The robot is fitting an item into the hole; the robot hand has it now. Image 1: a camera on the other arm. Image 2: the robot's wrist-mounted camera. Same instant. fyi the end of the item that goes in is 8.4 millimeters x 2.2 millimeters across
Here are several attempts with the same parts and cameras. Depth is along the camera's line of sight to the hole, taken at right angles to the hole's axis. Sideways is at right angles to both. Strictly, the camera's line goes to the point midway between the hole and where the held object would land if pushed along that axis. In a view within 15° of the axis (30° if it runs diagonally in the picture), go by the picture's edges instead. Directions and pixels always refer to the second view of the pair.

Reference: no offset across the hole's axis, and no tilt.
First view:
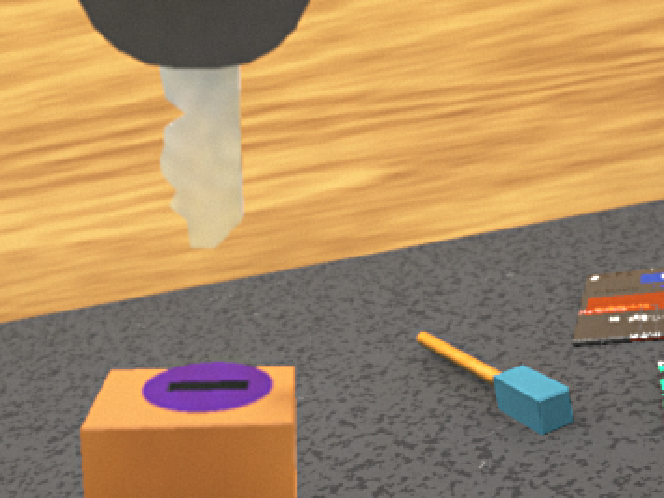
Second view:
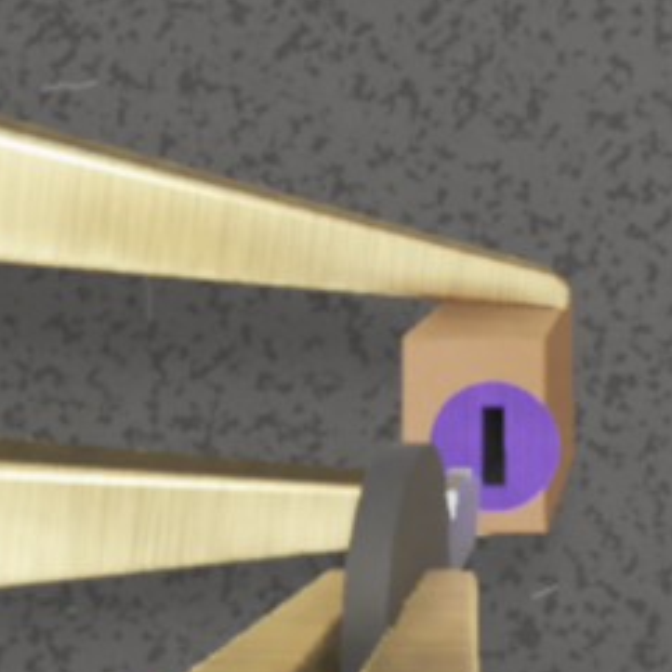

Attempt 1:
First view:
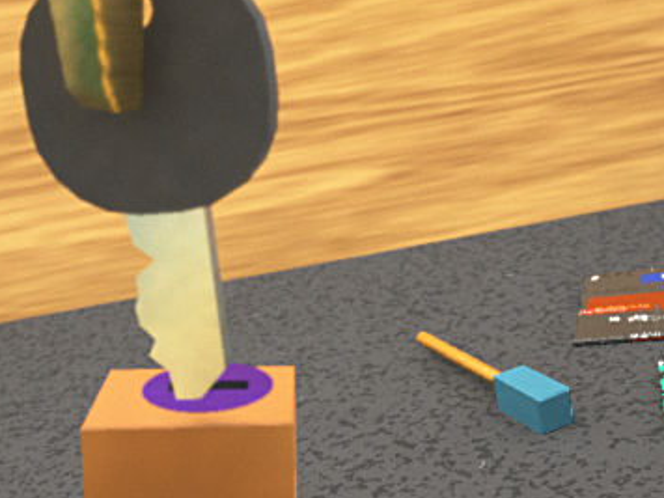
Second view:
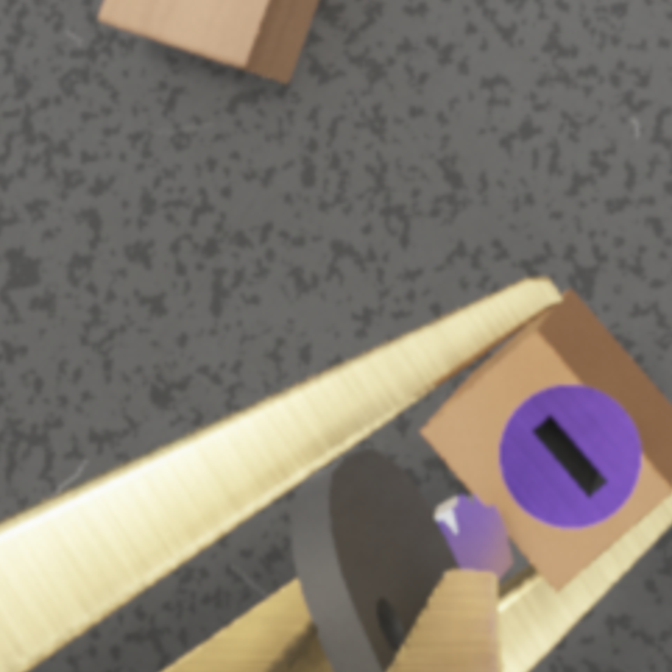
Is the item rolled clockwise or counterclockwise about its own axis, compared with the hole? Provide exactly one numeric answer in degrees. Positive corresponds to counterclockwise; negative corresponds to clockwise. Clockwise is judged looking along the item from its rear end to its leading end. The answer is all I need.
-14

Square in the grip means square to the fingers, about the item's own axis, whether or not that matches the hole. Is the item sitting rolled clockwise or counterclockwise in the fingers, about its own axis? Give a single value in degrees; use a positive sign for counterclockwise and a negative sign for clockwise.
27

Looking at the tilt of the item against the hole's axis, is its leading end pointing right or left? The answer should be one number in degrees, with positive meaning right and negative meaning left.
5
